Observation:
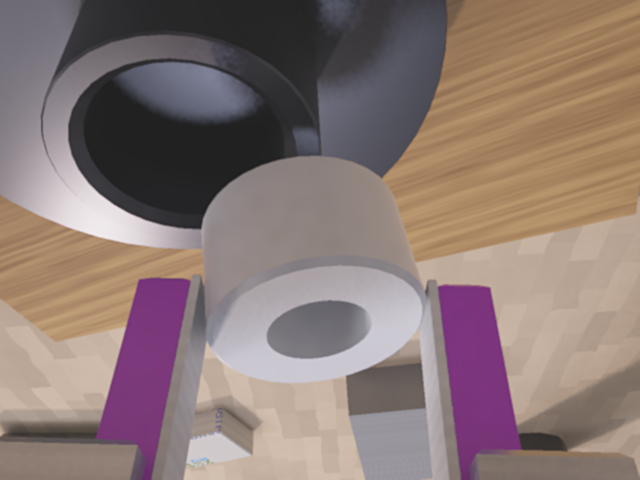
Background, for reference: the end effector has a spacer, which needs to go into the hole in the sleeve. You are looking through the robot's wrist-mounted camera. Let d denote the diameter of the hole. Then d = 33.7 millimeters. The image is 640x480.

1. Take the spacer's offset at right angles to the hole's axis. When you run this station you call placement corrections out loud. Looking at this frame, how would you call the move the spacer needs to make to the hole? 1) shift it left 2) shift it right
1
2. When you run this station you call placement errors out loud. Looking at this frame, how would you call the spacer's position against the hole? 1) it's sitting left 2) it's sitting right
2
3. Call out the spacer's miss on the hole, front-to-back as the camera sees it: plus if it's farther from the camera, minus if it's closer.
+5.5 mm
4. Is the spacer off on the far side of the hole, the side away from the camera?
Yes
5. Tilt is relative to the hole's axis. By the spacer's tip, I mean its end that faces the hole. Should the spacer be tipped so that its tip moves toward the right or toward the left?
Its tip should move toward the right.
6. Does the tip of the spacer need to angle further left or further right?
Further right
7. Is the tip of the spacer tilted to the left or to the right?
The tip is tilted to the left.
